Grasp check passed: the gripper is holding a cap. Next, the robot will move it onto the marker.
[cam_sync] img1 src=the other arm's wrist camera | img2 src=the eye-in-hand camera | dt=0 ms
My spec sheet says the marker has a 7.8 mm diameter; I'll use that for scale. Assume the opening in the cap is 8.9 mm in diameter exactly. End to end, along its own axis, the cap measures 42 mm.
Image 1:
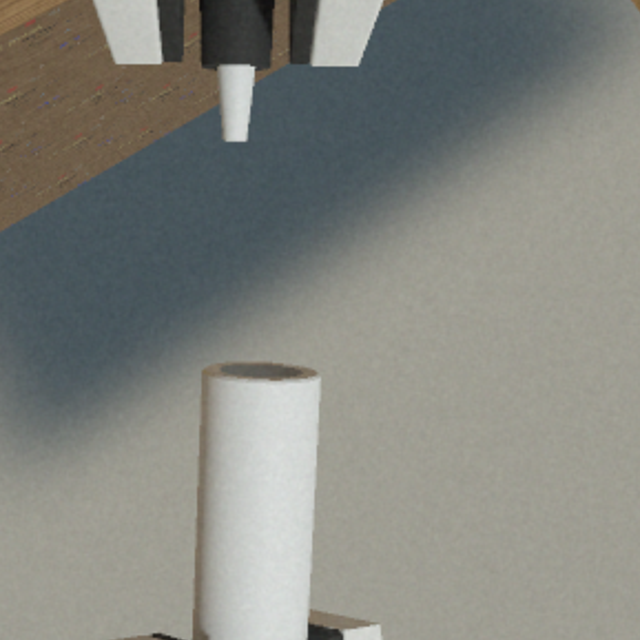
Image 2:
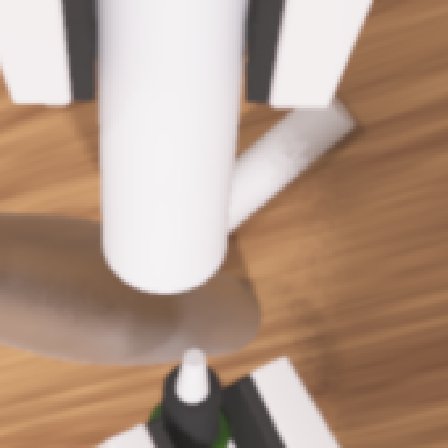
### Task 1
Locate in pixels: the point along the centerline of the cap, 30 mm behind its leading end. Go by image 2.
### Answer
x=171, y=32
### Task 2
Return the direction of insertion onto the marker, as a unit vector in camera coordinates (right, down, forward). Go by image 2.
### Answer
[0.03, 0.41, 0.91]
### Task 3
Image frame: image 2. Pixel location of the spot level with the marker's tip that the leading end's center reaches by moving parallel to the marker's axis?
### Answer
x=160, y=353
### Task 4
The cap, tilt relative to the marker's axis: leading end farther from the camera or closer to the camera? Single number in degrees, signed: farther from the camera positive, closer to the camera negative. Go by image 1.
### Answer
-3
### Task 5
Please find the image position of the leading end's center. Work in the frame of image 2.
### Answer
x=164, y=242
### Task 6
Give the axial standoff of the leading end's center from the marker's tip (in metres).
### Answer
0.0237 m
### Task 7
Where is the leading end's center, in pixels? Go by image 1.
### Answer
x=261, y=370
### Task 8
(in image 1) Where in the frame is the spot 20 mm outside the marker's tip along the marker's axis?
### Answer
x=231, y=337
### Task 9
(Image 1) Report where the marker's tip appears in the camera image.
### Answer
x=234, y=140
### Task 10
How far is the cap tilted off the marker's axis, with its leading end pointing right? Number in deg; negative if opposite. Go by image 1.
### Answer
+1
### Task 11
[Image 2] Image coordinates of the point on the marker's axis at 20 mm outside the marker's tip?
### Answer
x=201, y=266
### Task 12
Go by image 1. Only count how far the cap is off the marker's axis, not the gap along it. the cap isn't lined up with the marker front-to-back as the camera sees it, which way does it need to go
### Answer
forward, toward the camera
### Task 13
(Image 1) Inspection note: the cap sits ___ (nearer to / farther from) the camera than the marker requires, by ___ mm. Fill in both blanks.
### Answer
Farther from, 2.4 mm
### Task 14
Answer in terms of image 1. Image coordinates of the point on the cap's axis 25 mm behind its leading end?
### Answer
x=251, y=597
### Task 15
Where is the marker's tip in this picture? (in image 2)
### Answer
x=194, y=358
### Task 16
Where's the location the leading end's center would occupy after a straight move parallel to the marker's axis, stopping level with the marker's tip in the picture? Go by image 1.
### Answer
x=265, y=142
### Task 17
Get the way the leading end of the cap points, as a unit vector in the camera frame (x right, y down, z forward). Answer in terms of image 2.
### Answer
[0.03, 0.45, 0.89]
